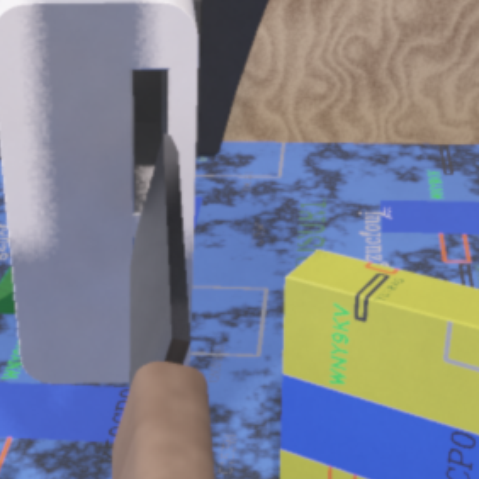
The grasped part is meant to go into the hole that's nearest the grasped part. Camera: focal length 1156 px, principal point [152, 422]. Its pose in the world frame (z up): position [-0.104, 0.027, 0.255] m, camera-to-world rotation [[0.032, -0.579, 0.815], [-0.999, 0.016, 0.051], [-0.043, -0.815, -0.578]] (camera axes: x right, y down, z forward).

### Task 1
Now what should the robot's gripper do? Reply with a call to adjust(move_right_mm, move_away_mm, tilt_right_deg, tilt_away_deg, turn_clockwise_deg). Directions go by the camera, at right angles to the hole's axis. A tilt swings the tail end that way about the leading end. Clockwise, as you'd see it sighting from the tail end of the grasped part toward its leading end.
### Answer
adjust(0.0, -6.1, 1, 0, -14)
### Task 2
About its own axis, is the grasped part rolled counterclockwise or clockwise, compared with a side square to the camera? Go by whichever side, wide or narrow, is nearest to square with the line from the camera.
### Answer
Clockwise
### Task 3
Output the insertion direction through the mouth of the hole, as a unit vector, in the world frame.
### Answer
[1.00, 0.05, 0.08]
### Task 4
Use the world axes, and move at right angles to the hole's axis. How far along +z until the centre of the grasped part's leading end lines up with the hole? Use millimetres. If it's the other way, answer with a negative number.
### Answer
6
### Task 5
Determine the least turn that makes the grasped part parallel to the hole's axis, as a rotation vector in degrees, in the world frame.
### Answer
[0, 0, 1]
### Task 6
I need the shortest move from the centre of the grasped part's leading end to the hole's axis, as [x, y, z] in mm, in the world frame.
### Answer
[-0.5, 0.0, 6.1]
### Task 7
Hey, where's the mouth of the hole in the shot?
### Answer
[150, 144]
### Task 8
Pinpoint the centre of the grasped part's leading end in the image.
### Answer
[152, 185]
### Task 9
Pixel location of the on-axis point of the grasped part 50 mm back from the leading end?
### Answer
[158, 384]
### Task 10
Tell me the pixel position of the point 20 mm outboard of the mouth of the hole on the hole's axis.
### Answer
[154, 210]
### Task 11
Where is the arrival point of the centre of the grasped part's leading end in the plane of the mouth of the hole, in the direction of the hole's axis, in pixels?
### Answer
[152, 180]
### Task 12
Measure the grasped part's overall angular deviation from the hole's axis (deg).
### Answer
1°
